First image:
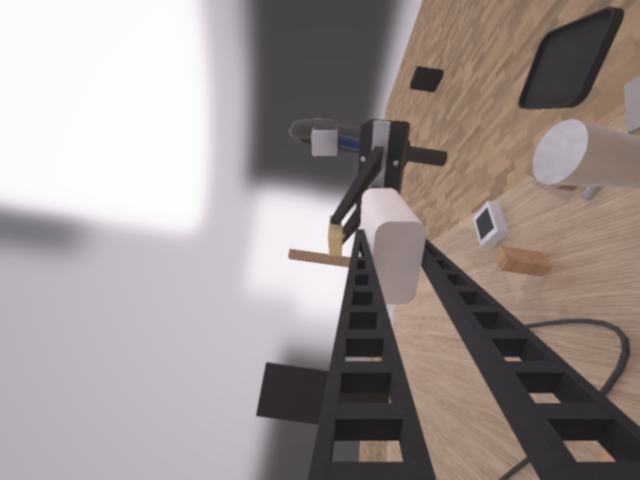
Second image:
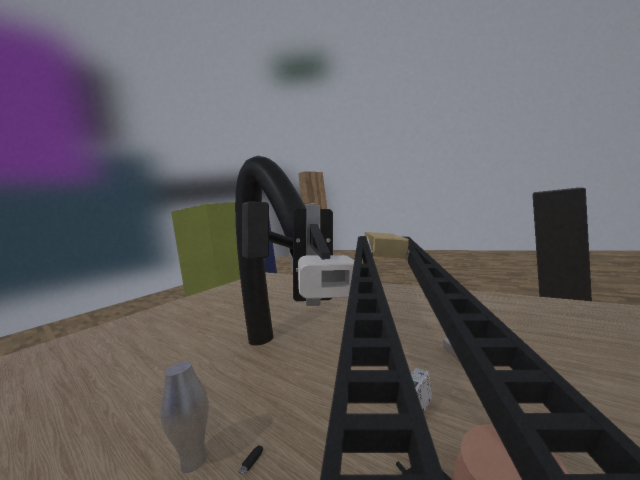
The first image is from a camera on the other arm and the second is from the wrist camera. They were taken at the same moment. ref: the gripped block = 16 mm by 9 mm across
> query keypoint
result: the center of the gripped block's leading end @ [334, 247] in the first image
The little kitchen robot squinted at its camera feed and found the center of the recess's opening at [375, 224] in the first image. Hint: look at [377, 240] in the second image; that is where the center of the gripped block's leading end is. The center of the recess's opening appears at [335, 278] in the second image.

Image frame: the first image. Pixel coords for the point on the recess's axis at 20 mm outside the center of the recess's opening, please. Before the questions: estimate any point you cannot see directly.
[370, 212]
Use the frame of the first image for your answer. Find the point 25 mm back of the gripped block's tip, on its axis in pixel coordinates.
[336, 227]
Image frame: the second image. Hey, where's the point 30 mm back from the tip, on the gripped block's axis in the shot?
[390, 247]
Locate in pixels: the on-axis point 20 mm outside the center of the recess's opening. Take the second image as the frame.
[341, 286]
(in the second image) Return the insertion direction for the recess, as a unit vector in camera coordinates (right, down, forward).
[-0.13, 0.00, 0.99]
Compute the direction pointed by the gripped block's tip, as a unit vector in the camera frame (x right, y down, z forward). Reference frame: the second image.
[-0.01, -0.06, 1.00]
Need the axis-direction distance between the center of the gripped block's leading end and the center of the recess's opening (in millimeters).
12.8 mm
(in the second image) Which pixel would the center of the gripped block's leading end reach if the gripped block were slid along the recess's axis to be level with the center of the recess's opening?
[371, 239]
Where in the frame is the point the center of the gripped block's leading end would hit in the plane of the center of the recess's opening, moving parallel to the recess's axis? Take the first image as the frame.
[335, 257]
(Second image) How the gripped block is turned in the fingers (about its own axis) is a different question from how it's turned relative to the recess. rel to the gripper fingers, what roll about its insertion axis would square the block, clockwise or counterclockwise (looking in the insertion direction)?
counterclockwise
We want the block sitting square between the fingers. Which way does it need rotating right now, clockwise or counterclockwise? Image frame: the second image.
It needs rotating counterclockwise, by 4°.
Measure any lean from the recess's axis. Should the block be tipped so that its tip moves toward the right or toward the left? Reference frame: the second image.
Its tip should move toward the left.
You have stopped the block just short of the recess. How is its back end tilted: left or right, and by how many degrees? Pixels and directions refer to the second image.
Left, 7°
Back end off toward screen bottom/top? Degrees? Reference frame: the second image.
Toward screen bottom, 3°
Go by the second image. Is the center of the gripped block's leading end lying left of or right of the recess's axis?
right
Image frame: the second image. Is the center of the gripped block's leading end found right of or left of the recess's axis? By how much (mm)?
right, 22.3 mm
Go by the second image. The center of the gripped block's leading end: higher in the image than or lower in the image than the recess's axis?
higher
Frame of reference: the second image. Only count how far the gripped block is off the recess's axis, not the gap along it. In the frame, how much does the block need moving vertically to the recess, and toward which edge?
23.7 mm, toward the bottom edge
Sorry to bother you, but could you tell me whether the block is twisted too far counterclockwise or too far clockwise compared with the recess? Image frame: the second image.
Clockwise
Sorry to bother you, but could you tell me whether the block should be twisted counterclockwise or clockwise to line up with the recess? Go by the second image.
Counterclockwise
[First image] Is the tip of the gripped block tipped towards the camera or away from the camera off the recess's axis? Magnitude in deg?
away, 6 deg
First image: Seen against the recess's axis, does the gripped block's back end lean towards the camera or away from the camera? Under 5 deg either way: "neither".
towards
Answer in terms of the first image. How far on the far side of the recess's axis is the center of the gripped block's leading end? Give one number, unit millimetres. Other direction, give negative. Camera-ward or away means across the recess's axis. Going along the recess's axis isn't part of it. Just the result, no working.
+17.0
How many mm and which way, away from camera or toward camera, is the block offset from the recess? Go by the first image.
17.0 mm away from the camera.
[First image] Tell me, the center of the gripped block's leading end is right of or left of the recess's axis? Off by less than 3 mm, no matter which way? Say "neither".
left
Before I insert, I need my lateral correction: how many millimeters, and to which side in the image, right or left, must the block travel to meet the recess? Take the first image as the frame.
27.7 mm, right
